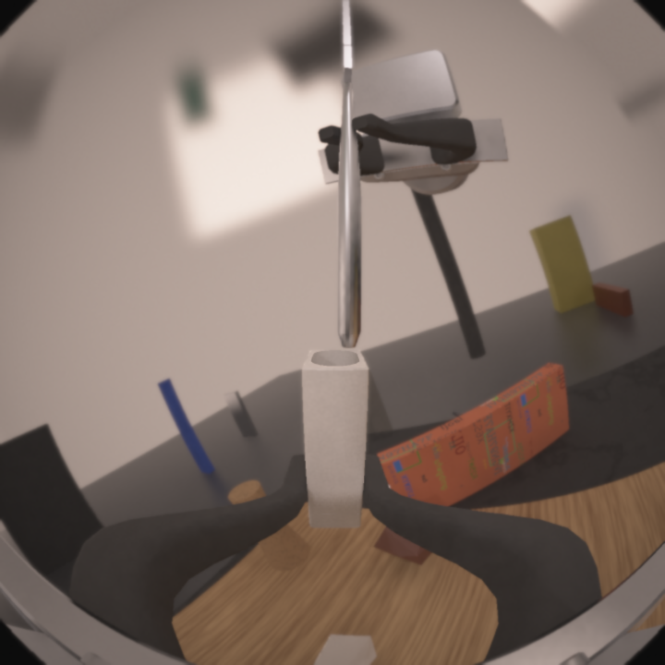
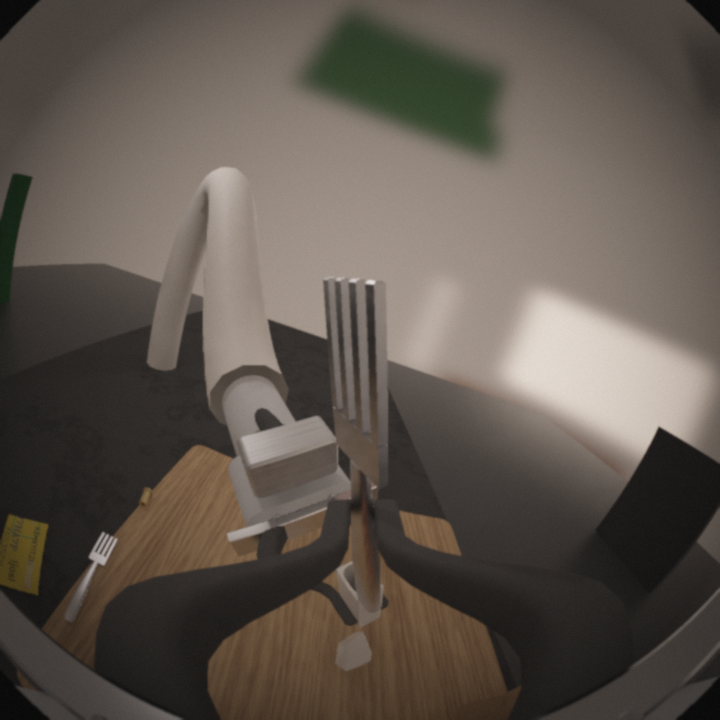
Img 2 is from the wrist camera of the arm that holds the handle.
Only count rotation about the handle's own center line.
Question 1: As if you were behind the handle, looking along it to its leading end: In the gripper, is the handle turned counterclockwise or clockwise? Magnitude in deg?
Counterclockwise, 30°
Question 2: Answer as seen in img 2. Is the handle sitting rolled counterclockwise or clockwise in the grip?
Counterclockwise
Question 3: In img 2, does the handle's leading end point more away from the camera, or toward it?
Away
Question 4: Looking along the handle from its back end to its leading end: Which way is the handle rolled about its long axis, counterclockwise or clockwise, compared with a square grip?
Counterclockwise
